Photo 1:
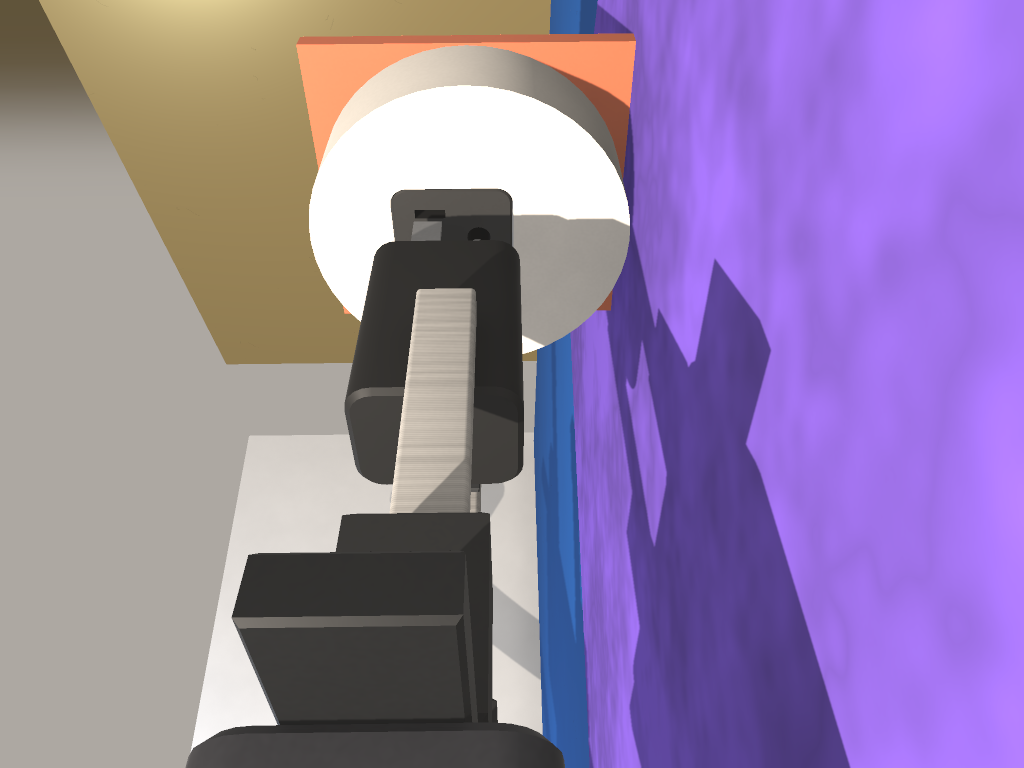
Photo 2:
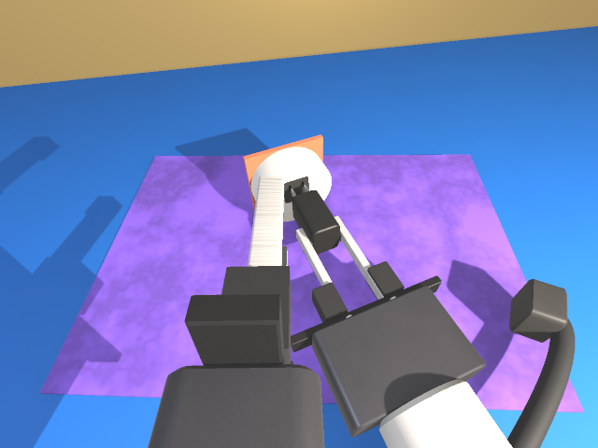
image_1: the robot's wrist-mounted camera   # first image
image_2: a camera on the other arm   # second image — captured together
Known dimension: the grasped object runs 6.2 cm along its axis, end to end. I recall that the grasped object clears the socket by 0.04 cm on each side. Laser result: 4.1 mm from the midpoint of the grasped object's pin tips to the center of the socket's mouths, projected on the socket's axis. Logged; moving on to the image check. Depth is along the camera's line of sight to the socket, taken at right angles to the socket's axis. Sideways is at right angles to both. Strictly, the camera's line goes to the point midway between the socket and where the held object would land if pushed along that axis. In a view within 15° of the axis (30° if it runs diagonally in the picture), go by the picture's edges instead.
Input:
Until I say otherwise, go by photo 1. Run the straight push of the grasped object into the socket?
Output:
Yes. It's lined up and straight, so guide it straight in.
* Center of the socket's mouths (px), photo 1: (453, 237)
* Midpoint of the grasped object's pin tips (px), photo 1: (452, 247)
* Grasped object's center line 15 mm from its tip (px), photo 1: (449, 285)
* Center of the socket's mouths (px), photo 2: (296, 190)
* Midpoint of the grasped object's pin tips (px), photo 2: (298, 193)
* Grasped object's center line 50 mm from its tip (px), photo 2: (320, 230)
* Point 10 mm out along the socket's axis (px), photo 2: (300, 197)
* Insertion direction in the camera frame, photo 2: [-0.38, -0.70, 0.61]
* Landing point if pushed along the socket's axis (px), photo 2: (296, 190)
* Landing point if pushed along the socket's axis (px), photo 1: (453, 237)
